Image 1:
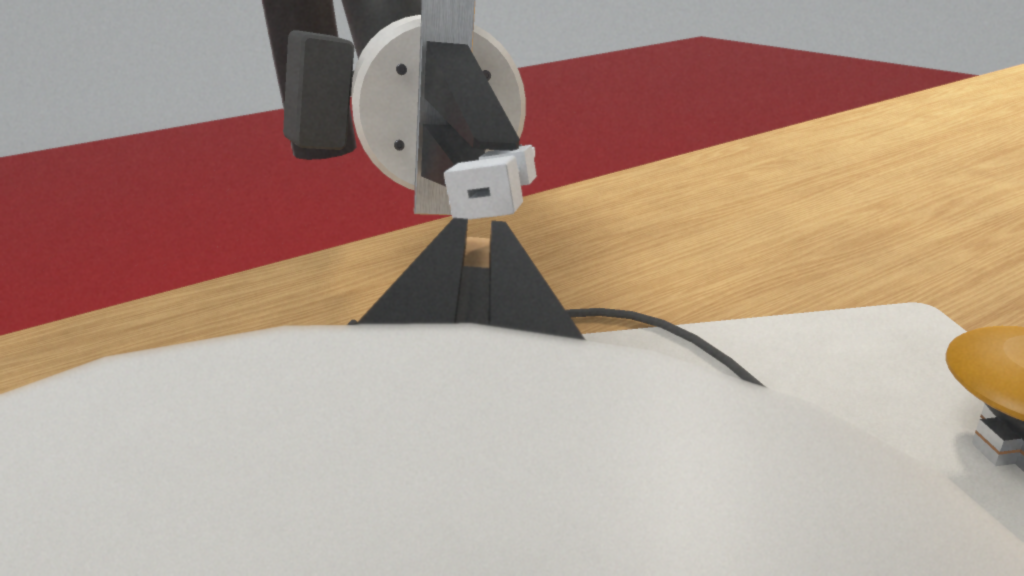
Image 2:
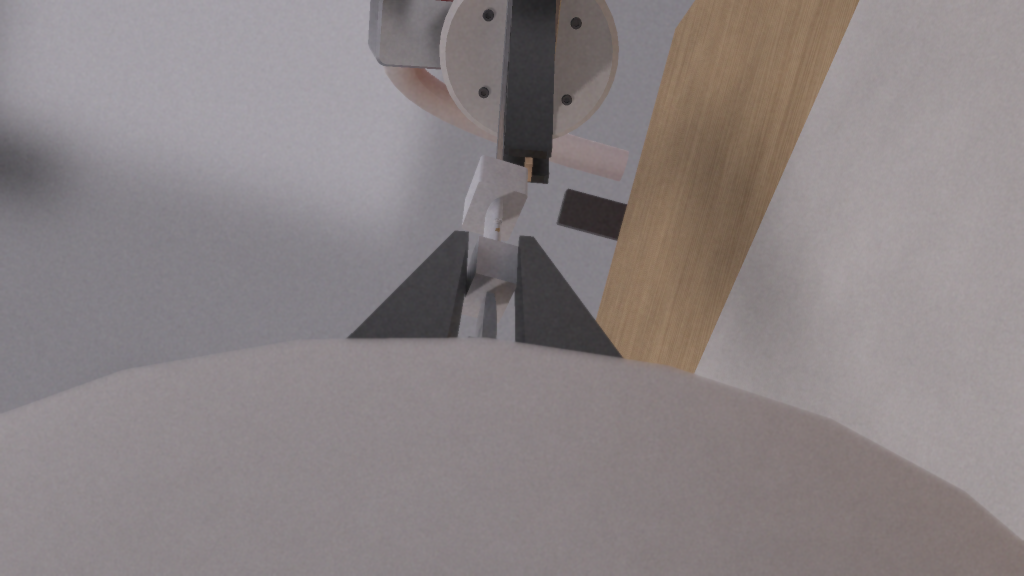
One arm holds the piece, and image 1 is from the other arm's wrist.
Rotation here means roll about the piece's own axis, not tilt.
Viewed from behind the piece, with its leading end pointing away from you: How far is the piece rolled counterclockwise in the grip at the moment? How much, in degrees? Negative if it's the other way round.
-15
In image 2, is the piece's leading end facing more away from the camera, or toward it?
Away
